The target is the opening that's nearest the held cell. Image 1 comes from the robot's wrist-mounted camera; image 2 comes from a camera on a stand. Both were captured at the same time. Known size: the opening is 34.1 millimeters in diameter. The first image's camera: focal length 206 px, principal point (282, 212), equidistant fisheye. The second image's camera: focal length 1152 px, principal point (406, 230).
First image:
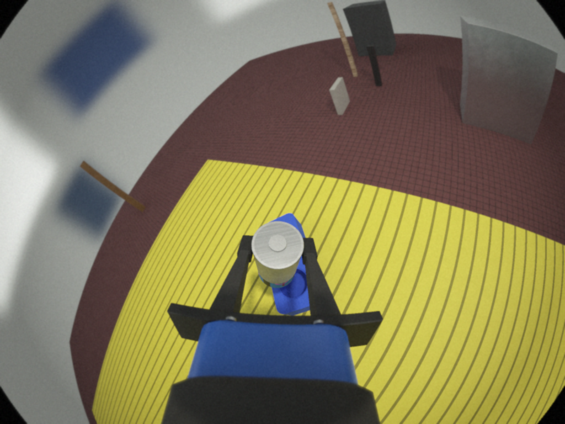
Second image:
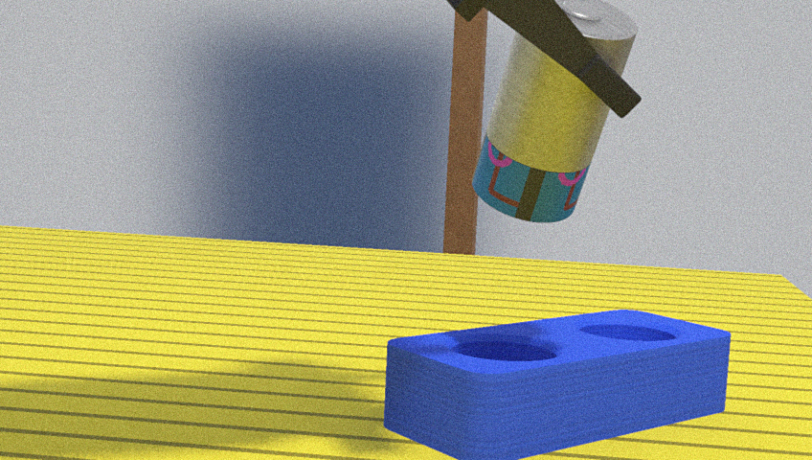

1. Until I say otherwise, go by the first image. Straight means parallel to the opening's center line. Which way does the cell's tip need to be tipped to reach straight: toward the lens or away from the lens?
Toward the lens, by 23.7°.
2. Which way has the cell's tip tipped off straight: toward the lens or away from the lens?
Away from the lens, by 23.7°.
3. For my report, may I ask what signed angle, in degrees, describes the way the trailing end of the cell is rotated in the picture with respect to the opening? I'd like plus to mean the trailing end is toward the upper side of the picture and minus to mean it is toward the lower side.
+13.5°
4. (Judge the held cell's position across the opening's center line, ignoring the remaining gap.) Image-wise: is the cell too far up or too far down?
Too far up
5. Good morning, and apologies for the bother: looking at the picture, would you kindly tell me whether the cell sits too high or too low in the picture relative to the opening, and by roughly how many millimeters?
Too high, by 3.5 mm
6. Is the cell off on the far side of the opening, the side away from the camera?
No
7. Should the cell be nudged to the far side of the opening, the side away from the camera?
Yes
